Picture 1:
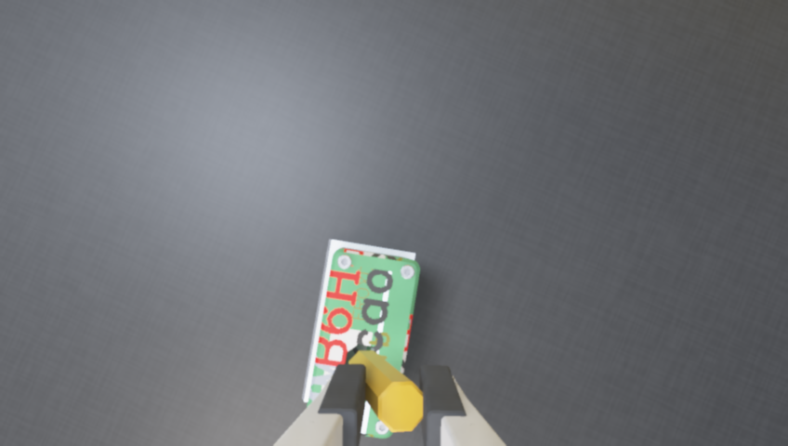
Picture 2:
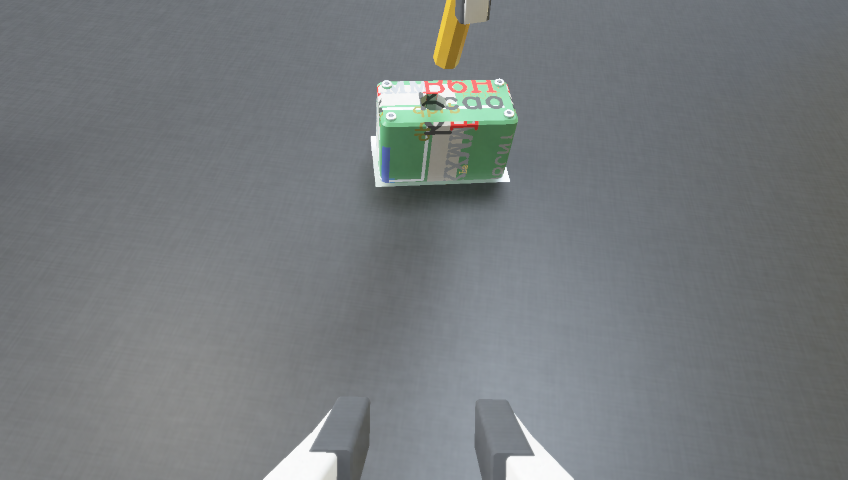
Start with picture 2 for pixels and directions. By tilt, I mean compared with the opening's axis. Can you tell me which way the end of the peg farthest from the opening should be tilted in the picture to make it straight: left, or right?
Left
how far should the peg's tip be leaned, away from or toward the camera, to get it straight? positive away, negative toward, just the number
-6°
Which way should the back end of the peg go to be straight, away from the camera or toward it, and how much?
Away from the camera, 6 degrees.
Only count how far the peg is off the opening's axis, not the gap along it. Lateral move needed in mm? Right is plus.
-3.8 mm
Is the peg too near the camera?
No
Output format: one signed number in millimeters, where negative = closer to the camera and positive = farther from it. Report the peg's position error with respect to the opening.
1.0
